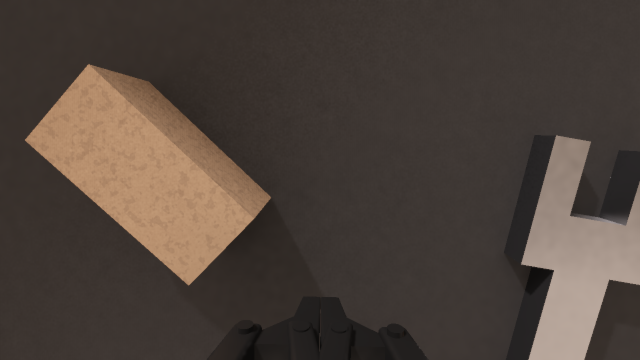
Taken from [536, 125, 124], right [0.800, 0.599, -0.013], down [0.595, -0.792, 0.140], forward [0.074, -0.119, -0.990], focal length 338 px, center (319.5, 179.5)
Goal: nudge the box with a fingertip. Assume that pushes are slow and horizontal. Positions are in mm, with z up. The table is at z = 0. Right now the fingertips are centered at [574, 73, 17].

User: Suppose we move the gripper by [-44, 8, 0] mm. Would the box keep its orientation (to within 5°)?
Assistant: Yes
